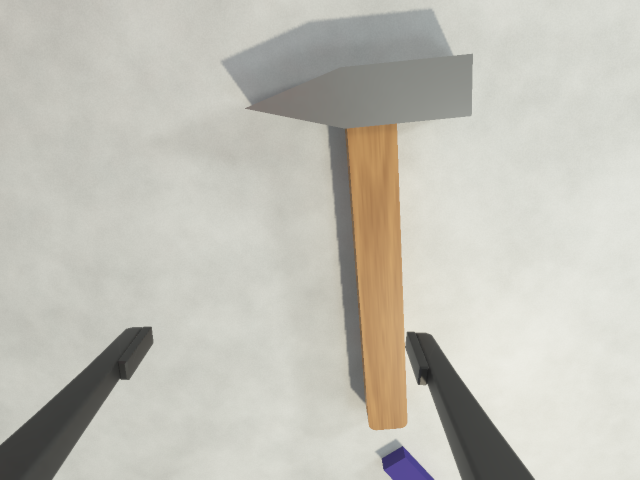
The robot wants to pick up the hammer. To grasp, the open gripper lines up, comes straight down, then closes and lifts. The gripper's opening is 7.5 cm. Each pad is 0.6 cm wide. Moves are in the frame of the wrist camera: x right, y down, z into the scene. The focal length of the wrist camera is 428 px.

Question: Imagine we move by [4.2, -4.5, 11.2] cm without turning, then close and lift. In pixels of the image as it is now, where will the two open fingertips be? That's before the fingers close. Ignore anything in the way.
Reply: [306, 209] and [440, 212]

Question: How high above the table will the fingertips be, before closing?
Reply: 2.9 cm

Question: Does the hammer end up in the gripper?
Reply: No.
